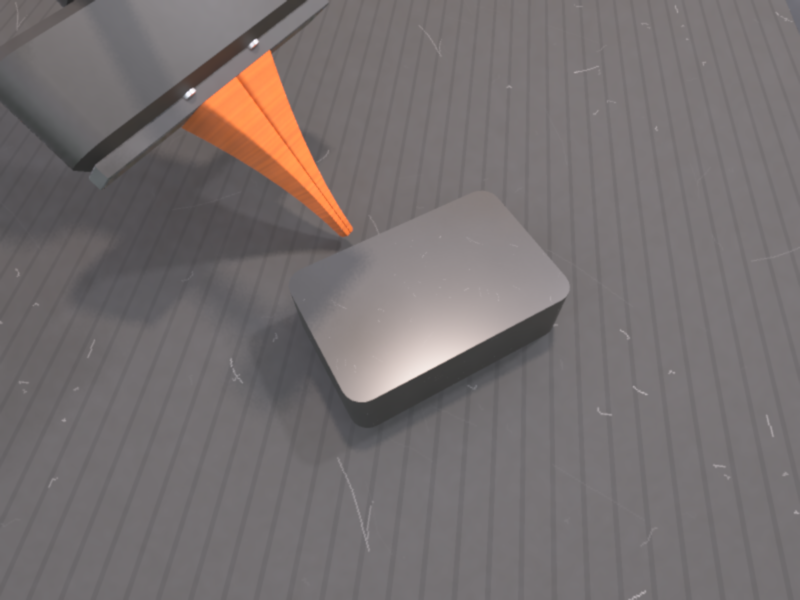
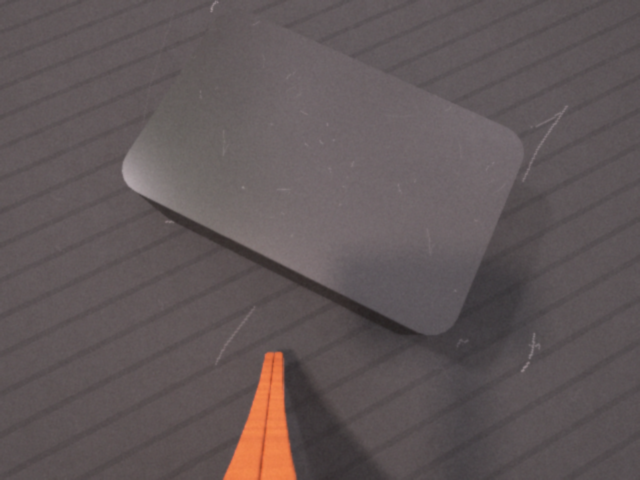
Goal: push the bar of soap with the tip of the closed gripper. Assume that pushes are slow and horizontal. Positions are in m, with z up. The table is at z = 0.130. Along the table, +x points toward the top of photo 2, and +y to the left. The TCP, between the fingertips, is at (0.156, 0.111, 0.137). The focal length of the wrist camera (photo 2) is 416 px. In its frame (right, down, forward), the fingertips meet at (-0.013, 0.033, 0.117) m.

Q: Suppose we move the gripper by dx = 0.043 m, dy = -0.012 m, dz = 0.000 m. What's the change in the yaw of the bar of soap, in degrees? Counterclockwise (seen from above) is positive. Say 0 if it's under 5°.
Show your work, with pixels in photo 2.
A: The push goes from (275, 357) to (318, 210).
In photo 2, it goes mostly up.
The center of mass is at (324, 177). Projected to the push's height, it's at (323, 185).
The push's line passes through the center of mass.
Pushing up, through the center of mass, slides it with almost no turn.
Answer: 0
